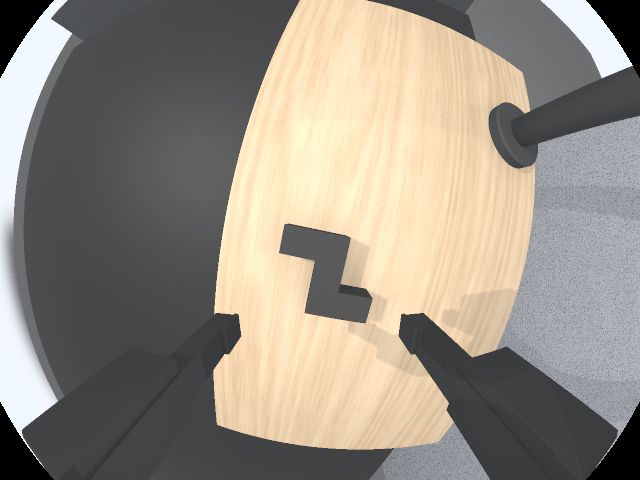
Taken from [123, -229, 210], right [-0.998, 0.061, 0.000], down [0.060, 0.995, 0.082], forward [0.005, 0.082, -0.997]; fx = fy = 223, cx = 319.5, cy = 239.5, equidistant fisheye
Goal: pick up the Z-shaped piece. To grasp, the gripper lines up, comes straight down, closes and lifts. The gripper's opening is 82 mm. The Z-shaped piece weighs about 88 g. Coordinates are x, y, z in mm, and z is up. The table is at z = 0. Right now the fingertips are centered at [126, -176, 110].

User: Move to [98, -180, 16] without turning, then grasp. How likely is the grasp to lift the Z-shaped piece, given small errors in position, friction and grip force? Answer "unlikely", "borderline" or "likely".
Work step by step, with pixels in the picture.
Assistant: Open fingertips: [305, 274] and [394, 273]
Their height above the table: 16 mm
Way in: clear.
The fingers overlap it by 14 mm from their tips.
Width at the pads: 24 mm
Once gripped, the pads press on it head-on.
Weight: about 88 g
Center of mass: [326, 273], 1 mm horizontally from the middle of where it's gripped
The pads can hold that.
Answer: likely

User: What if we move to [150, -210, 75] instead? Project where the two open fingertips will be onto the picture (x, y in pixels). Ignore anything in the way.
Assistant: [219, 253] and [345, 254]

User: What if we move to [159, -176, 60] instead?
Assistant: [222, 294] and [331, 298]
